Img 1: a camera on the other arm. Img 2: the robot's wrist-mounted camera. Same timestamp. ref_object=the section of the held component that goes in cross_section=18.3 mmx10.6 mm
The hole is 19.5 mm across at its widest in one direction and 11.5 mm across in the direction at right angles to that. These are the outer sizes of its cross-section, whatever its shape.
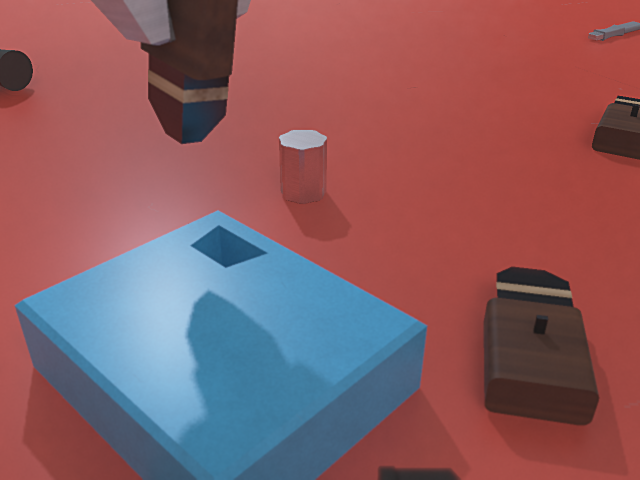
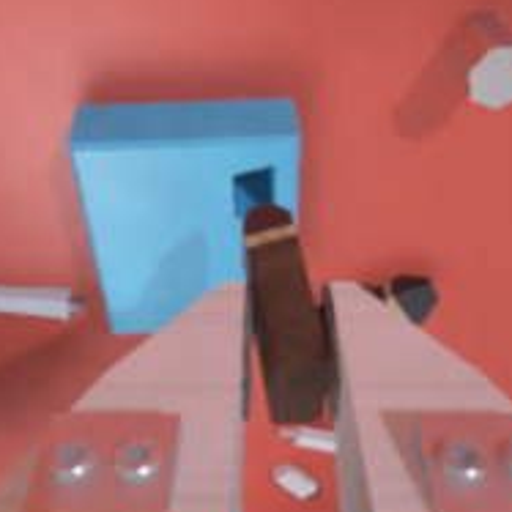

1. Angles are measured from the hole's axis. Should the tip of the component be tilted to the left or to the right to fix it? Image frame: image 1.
The tip should be tilted to the right.
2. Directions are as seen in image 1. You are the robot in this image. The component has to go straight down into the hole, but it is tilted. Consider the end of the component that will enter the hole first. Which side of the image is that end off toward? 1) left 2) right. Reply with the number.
1
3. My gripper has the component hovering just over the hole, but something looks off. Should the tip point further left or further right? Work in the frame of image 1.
Further right.
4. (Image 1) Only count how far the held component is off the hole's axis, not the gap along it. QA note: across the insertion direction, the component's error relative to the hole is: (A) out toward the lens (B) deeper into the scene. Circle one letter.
B
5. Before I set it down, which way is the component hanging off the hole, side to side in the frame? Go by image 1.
Left
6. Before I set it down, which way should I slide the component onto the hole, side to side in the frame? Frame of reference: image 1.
Right
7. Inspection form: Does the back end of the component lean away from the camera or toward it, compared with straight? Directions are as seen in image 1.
The back end leans 3° toward the camera.
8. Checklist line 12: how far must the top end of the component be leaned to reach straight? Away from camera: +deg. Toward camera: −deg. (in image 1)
3°
